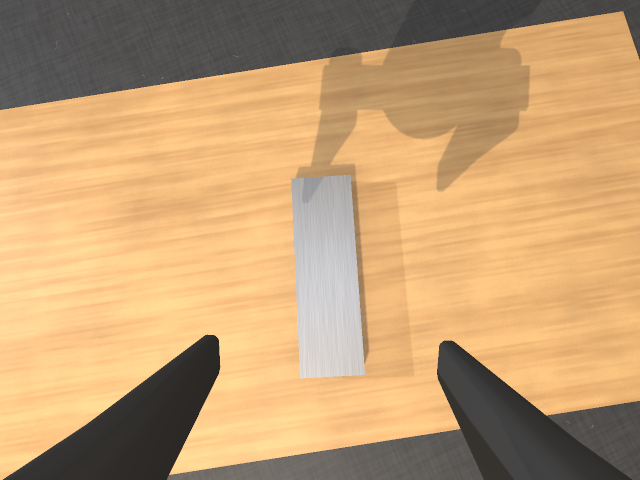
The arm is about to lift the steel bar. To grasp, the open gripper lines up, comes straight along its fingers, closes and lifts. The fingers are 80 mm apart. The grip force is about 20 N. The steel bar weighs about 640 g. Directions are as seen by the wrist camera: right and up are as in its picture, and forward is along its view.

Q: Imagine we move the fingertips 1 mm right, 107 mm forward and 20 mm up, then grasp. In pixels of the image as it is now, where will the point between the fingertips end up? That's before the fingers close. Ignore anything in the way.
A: [325, 273]

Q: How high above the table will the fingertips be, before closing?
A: 12 mm

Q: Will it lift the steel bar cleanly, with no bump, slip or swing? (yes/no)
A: yes

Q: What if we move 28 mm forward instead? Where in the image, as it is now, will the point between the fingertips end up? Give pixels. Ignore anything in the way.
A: [326, 335]

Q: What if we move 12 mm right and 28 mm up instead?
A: [359, 279]

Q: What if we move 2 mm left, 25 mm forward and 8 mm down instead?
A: [321, 356]

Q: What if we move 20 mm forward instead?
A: [327, 340]
